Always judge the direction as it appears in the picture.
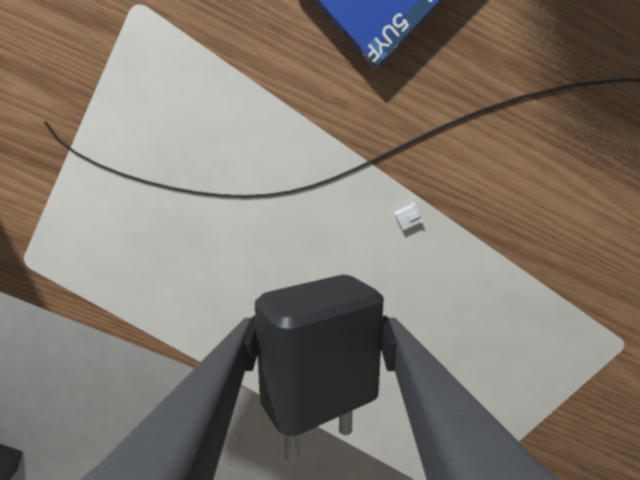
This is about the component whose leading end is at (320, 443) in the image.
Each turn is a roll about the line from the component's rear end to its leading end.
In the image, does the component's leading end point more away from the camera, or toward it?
Away
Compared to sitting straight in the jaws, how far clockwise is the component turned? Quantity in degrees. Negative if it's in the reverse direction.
-31
